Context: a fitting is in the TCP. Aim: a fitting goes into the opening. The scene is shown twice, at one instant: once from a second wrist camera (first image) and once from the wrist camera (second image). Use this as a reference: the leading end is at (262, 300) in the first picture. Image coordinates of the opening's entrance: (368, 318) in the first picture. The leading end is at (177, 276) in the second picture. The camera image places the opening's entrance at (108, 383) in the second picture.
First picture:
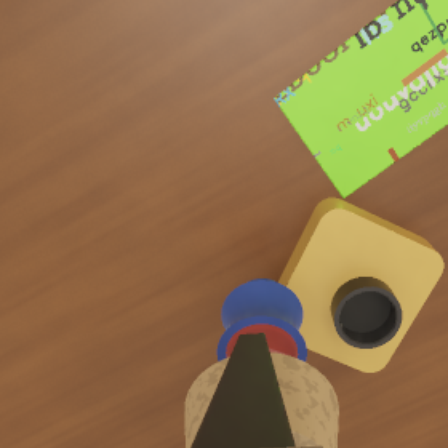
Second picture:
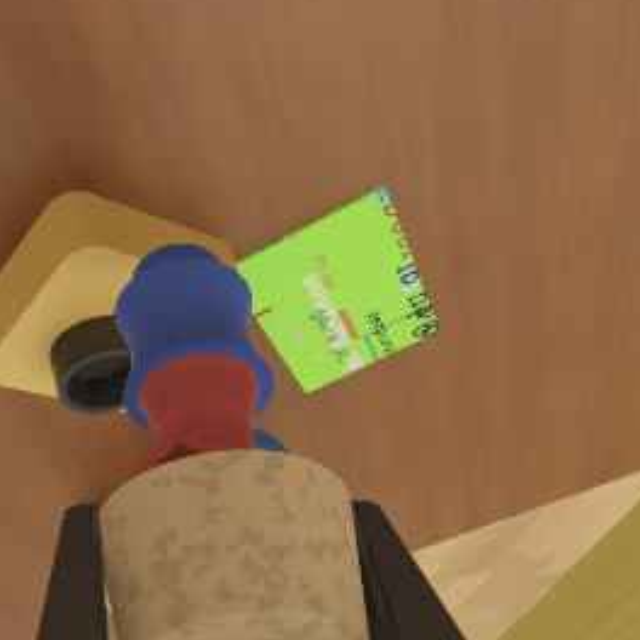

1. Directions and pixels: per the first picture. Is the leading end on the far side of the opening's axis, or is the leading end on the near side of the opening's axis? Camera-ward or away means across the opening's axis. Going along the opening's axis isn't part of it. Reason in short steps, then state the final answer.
The first picture: leading end at (262, 300), opening at (368, 318)
The second picture: leading end at (177, 276), opening at (108, 383)
Let g be the gap along the axis, d the offset away from the first picture's camera, and s the offset to the right in the first picture
s ≈ -29.3 mm
In the first picture it looks -17.0 mm out along the axis: 0.44 g + 0.88 d + 0.16 s = -17.0
In the second picture it looks -14.6 mm out along the axis: 0.81 g - 0.04 d + 0.58 s = -14.6
Solving: g = 2.2 mm, d = -15.1 mm
Final answer: Near side

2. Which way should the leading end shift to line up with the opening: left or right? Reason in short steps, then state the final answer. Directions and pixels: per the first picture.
Leading end at (262, 300), opening at (368, 318)
Gap along the axis ≈ 2.2 mm
Pushed straight in, it lands at (262, 298)
Its miss has a component of 97.9 px left
Scale that way ≈ 3.34 px/mm
Offset = 97.9 / 3.34 = 29.3 mm
Final answer: Right

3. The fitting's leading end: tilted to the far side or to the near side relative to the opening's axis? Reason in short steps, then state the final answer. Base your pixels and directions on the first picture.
If it were straight, the fitting would be seen about 22° from end-on
It's seen about 32° from end-on
Its rear end leans 32 - 22 = 10° to the far side, so its leading end points to the near side
Final answer: Near side

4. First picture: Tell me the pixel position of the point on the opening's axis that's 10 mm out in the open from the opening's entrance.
(374, 332)

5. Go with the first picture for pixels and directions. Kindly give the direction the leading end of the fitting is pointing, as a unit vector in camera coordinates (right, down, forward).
[0.01, -0.53, 0.85]

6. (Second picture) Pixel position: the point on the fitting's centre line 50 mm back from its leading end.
(223, 533)

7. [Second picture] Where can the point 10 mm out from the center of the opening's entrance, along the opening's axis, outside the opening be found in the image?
(120, 424)

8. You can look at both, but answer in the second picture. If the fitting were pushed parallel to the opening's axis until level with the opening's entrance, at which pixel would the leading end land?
(173, 267)
